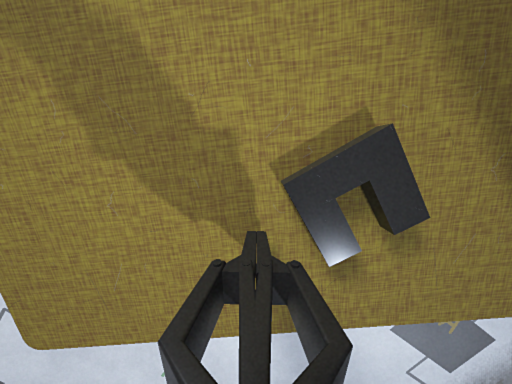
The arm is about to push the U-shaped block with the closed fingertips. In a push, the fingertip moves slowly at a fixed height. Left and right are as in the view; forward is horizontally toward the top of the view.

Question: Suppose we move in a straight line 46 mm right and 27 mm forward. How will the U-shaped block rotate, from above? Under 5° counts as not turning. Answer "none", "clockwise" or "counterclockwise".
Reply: none

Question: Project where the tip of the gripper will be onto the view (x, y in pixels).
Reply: (322, 209)

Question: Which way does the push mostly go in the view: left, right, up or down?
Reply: right

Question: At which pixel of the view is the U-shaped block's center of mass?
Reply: (350, 194)

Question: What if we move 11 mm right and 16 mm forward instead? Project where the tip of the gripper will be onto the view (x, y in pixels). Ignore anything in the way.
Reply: (272, 223)

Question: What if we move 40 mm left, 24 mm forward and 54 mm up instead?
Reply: (160, 257)

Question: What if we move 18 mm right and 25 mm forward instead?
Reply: (282, 211)

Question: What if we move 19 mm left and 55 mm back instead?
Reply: (232, 306)
